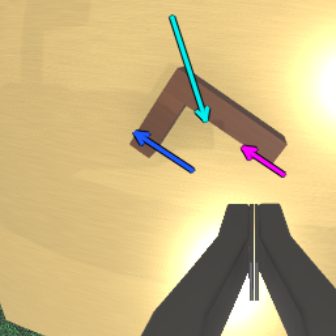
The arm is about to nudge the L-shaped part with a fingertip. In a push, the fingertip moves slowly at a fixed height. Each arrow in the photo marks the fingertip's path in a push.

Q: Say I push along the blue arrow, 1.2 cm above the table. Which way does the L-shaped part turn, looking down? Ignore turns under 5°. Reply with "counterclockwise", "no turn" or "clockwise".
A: clockwise
